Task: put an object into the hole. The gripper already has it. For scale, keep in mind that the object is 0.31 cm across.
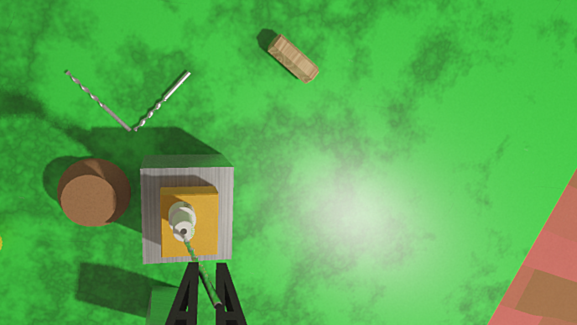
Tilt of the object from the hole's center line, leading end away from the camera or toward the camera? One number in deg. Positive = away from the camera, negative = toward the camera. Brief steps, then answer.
Leading end at (185, 238)
50 mm back along its center line: (214, 298)
If it were straight, that would be at (193, 300)
The difference has a component of 2.5 px away from the camera
At about 2.56 px/mm, that's 2.5 / 2.56 = 1.0 mm
Its back end leans asin(1.0 / 50) = 1° that way, so its leading end points toward the camera
So: -1
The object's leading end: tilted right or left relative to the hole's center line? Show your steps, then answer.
Leading end at (185, 238)
50 mm back along its center line: (214, 298)
If it were straight, that would be at (193, 300)
The difference has a component of 21.0 px right
At about 2.88 px/mm, that's 21.0 / 2.88 = 7.3 mm
Its back end leans asin(7.3 / 50) = 8° that way, so its leading end points left
So: Left
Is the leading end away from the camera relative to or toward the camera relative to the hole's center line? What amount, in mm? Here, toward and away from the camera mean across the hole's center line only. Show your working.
Leading end at (185, 238), hole at (183, 231)
Gap along the axis ≈ 1.3 mm
Pushed straight in, it lands at (185, 237)
Its miss has a component of 5.8 px away from the camera
Scale that way ≈ 1.89 px/mm
Offset = 5.8 / 1.89 = 3.1 mm
So: Away, 3.1 mm
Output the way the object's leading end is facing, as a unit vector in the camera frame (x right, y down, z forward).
[-0.29, -0.19, 0.94]
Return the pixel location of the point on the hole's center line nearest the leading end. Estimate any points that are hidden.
(183, 232)
